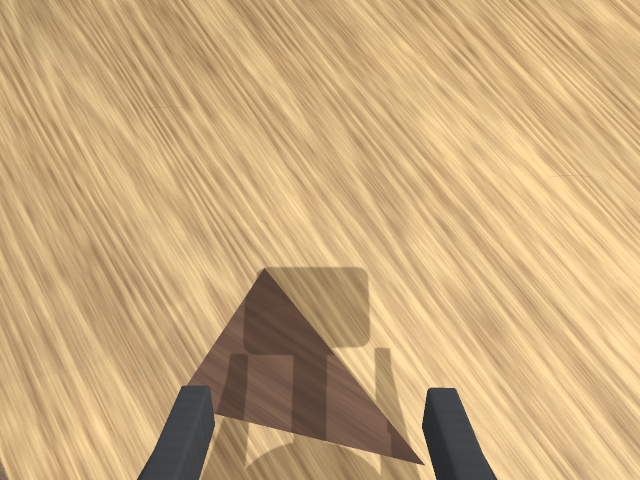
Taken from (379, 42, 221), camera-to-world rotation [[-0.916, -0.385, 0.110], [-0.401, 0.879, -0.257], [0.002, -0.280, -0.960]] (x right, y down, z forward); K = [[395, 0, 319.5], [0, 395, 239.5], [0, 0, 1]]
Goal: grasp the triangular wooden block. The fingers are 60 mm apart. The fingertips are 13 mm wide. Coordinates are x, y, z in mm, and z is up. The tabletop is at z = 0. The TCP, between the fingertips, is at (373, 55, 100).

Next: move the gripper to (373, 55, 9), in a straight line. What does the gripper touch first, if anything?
The triangular wooden block
